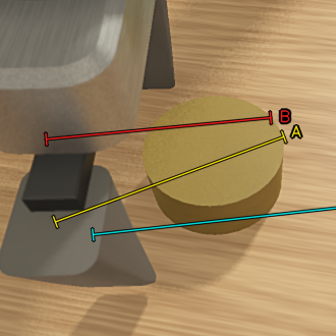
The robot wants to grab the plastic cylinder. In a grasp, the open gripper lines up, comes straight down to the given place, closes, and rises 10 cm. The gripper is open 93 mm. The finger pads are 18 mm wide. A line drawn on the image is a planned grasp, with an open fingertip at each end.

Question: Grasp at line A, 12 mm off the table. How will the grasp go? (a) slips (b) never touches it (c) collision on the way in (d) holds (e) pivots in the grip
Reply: d
